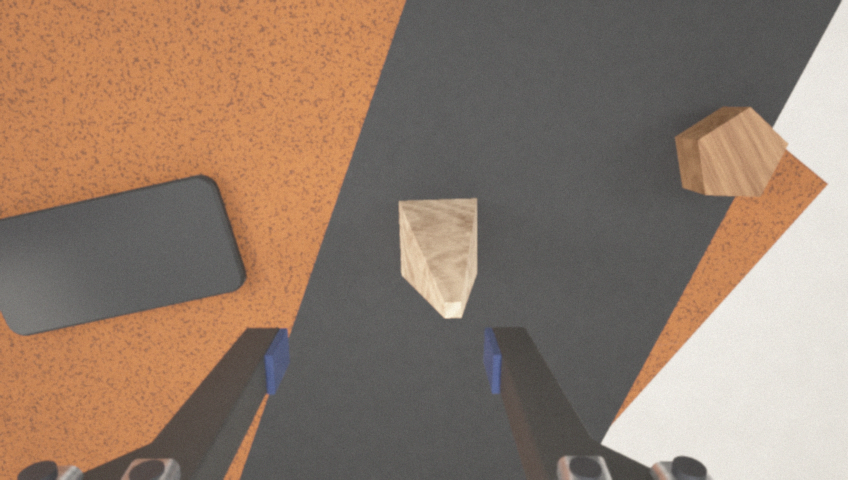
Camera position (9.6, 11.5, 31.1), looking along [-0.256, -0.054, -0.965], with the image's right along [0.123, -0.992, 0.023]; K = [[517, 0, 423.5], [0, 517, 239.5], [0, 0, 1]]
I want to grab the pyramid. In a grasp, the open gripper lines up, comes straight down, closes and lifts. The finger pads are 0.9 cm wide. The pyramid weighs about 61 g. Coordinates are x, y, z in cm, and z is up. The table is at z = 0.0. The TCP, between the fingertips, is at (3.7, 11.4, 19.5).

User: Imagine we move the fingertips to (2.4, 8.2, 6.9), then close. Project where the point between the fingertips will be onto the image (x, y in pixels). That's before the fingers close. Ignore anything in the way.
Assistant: (461, 259)

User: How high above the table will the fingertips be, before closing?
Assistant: 6.9 cm

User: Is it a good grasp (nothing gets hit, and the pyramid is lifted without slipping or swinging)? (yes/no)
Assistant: yes

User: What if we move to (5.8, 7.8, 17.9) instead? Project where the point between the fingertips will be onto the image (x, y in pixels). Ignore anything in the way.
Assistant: (530, 262)

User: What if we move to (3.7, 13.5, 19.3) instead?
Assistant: (306, 332)

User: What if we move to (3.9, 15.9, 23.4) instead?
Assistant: (111, 413)

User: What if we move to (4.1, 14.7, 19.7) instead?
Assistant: (251, 319)

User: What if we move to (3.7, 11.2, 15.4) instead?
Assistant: (399, 287)

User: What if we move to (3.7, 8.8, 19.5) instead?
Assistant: (493, 355)

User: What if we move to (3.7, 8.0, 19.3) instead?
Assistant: (520, 356)
